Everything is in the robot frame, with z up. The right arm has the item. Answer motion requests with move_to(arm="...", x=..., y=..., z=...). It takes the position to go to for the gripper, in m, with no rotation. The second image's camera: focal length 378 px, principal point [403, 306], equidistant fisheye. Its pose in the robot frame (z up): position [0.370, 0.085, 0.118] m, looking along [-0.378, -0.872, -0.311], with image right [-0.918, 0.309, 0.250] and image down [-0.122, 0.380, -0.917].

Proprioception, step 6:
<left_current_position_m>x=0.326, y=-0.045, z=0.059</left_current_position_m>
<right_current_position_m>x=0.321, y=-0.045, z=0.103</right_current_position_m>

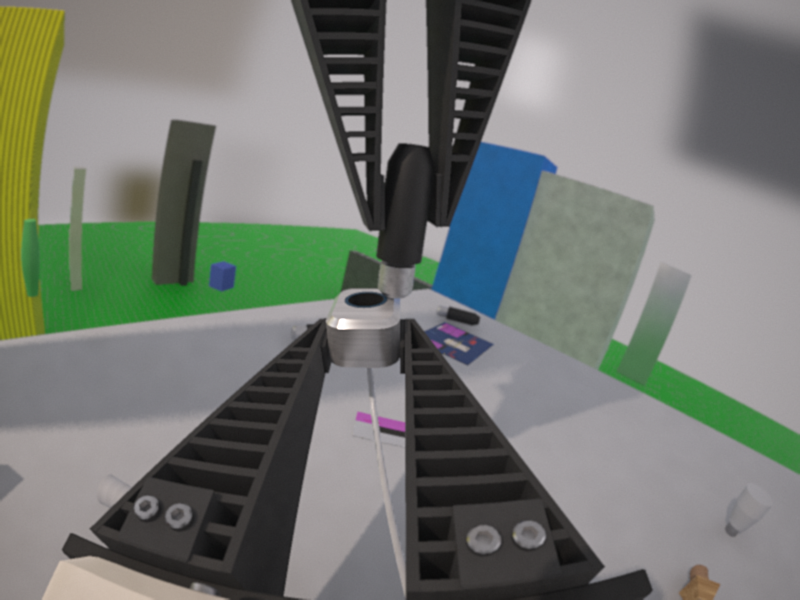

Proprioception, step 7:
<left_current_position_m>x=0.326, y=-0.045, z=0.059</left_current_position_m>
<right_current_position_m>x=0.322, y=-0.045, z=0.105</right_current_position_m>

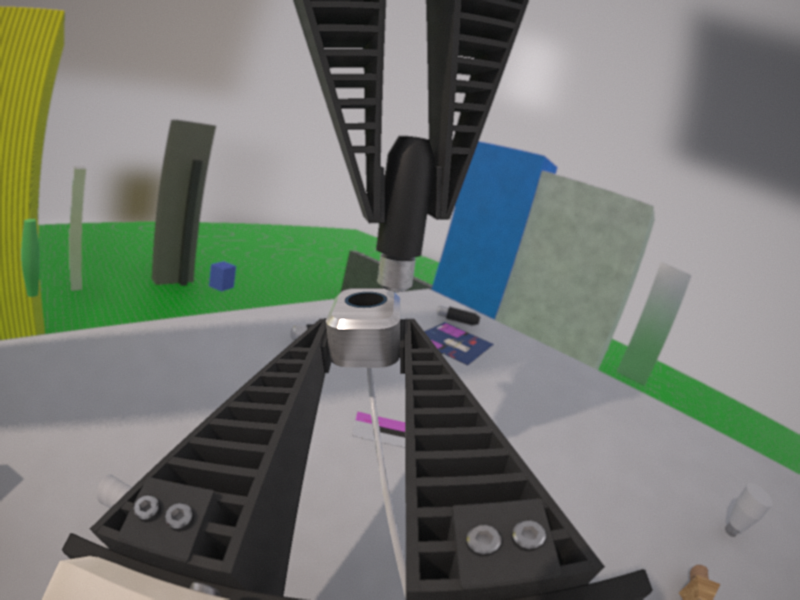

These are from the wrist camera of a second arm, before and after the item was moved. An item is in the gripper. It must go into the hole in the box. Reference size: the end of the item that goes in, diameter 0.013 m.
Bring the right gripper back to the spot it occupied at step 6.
move_to(arm="right", x=0.321, y=-0.045, z=0.103)
